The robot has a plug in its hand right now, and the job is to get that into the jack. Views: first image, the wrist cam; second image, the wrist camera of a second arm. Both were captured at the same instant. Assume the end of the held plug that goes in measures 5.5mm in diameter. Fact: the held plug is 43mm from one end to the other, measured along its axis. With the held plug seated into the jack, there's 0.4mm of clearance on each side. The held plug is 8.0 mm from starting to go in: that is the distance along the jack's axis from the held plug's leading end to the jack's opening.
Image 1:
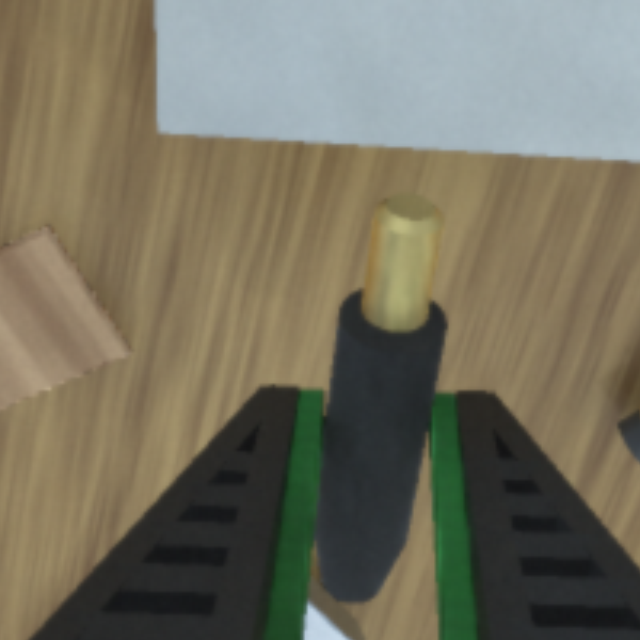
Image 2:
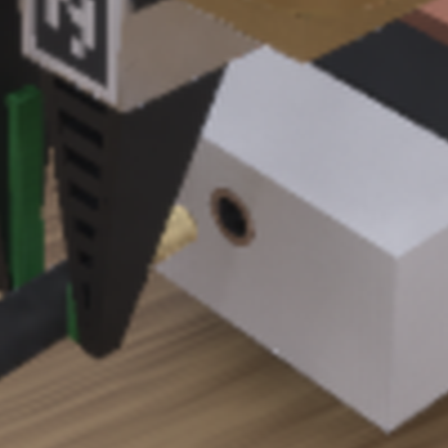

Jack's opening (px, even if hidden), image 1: (416, 92)
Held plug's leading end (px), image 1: (410, 206)
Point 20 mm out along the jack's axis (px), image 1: (399, 313)
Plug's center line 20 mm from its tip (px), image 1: (380, 400)
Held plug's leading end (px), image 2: (189, 220)
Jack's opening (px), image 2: (231, 217)
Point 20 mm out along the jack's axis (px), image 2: (123, 280)
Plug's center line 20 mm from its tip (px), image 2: (72, 293)
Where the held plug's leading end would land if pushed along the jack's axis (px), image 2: (232, 196)
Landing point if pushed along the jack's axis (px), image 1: (418, 110)
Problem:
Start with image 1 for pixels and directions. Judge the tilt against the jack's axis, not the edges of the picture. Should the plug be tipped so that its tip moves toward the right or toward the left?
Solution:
Its tip should move toward the left.
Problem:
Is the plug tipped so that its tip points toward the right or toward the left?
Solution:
Its tip points toward the right.
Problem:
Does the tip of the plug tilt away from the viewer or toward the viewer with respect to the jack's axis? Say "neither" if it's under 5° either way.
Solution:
Toward
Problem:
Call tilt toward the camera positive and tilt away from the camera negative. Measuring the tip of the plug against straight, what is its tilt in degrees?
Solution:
+7°
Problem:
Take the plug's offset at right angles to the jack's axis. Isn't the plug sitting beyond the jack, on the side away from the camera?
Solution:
No
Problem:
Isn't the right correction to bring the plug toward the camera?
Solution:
No
